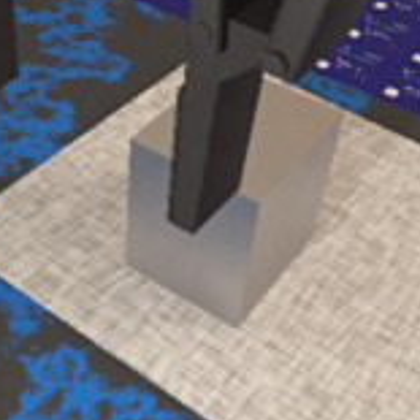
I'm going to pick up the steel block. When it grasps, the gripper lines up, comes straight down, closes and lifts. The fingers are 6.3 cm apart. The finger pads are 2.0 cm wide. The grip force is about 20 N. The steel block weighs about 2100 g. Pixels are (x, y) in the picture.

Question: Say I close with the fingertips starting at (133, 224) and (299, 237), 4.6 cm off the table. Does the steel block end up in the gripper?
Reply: No.
